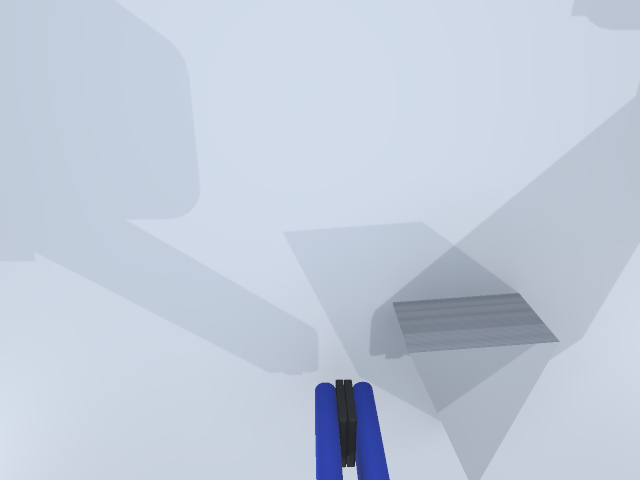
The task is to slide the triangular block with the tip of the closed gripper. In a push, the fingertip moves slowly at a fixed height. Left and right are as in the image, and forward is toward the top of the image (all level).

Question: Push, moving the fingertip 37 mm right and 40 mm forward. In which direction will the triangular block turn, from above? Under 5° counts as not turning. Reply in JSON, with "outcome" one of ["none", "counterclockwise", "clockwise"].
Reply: {"outcome": "clockwise"}

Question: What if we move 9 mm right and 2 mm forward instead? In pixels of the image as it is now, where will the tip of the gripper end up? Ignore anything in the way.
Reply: (373, 394)
